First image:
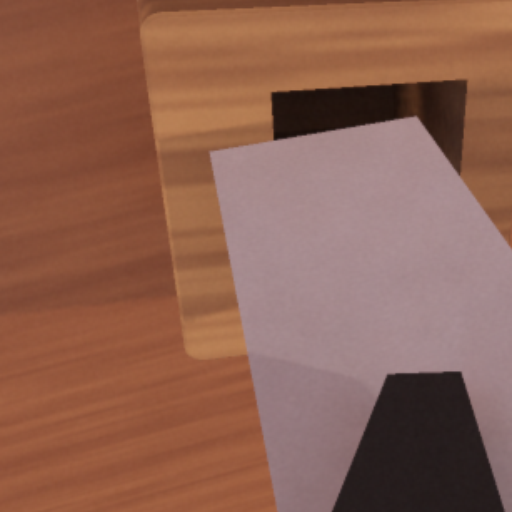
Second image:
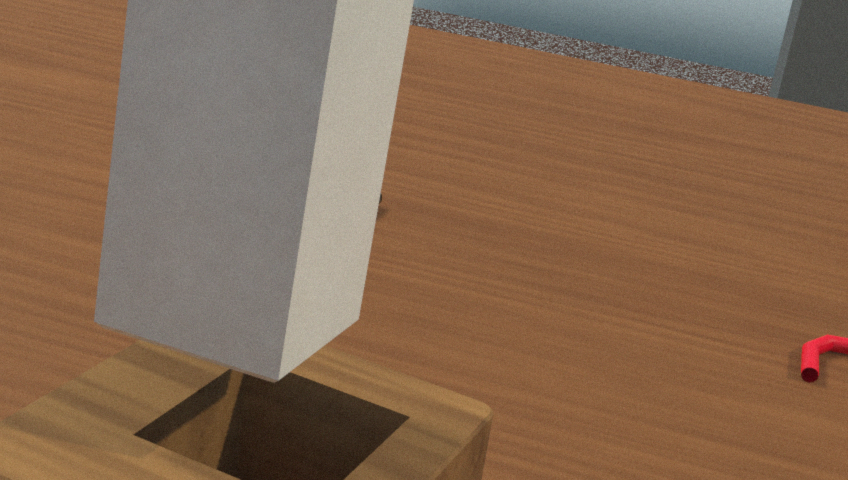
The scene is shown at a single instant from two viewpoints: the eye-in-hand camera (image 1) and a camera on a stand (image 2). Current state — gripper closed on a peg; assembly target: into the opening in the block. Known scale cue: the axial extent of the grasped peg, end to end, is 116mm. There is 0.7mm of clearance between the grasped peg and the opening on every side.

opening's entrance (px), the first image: [370, 174]
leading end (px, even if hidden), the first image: [328, 224]
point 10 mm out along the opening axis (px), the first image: [382, 201]
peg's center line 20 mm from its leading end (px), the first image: [349, 278]
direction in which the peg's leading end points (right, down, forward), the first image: [-0.26, -0.53, 0.81]
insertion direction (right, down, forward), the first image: [-0.26, -0.61, 0.75]
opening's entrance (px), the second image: [277, 425]
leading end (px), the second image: [232, 326]
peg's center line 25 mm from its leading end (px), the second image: [250, 194]
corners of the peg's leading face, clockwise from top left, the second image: [103, 328], [196, 279], [349, 325], [273, 382]
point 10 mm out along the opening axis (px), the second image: [282, 377]
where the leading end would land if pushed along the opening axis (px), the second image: [225, 405]
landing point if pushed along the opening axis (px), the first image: [312, 179]
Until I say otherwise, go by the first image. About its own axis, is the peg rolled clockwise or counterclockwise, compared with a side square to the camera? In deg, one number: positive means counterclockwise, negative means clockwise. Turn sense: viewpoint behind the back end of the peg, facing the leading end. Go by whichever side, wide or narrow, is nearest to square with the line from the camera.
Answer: -12
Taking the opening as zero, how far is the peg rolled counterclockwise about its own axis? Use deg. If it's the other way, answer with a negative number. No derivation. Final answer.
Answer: +6
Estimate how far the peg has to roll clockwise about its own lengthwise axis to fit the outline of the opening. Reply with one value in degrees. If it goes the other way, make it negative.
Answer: +6
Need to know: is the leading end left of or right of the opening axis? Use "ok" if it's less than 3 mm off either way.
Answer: left
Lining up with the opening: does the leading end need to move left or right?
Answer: right
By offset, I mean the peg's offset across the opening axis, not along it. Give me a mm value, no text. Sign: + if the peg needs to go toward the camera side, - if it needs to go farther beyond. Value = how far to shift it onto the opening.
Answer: -3.5
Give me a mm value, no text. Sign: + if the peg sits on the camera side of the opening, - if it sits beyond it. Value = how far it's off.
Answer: 3.5
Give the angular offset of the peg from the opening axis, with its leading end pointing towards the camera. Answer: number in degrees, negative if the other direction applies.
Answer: -6
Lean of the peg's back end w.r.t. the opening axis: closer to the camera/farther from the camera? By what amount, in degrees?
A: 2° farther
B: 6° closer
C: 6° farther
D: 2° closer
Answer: B
